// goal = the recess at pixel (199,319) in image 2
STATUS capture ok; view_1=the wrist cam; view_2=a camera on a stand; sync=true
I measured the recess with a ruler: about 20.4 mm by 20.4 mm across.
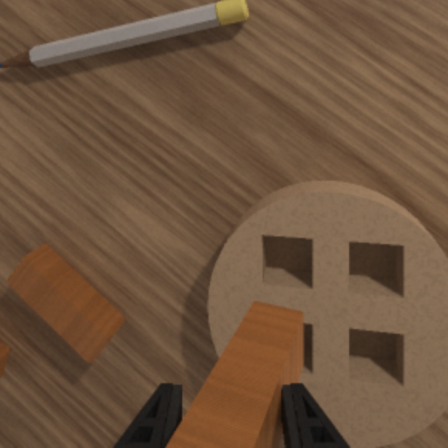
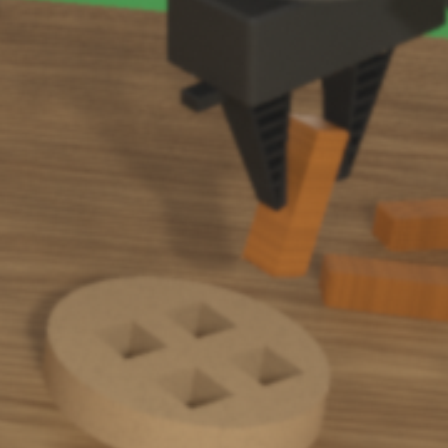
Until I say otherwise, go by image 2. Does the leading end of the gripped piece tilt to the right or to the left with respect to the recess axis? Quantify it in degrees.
left, 7 deg

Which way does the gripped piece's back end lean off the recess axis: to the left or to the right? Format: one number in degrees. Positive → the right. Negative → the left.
7

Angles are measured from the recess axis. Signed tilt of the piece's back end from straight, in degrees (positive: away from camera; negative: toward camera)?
+9°

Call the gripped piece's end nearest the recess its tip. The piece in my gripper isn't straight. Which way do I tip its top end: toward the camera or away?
Toward the camera.

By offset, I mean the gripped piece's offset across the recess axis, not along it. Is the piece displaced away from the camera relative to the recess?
No

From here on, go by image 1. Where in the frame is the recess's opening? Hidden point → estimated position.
(287, 346)

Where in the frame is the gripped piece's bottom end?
(279, 329)

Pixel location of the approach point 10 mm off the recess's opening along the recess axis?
(286, 363)

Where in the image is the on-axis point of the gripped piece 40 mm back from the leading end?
(231, 439)

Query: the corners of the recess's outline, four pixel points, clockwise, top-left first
(262, 318), (313, 324), (313, 374), (262, 367)

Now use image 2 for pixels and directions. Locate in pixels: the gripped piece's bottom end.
(272, 268)

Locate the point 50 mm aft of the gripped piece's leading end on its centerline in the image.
(312, 137)

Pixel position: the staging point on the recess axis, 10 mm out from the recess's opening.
(203, 295)

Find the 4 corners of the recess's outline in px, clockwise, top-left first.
(161, 312), (201, 301), (238, 326), (197, 338)

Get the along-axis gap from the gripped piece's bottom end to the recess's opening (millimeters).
37.0 mm

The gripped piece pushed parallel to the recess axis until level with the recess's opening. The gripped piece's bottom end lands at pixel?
(257, 359)

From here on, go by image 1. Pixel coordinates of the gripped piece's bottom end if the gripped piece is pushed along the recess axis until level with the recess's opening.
(285, 271)
